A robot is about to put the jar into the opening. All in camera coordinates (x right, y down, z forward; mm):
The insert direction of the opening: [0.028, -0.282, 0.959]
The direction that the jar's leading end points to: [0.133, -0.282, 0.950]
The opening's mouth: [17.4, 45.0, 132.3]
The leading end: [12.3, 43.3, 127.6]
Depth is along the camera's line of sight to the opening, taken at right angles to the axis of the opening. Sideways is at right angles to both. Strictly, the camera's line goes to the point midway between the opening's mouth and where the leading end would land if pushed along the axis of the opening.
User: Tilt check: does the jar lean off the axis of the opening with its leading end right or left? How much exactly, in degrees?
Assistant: right, 6°
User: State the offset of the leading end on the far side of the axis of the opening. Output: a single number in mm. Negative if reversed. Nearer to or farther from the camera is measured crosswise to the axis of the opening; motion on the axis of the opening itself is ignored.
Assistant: -3.6
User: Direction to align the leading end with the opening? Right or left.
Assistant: right
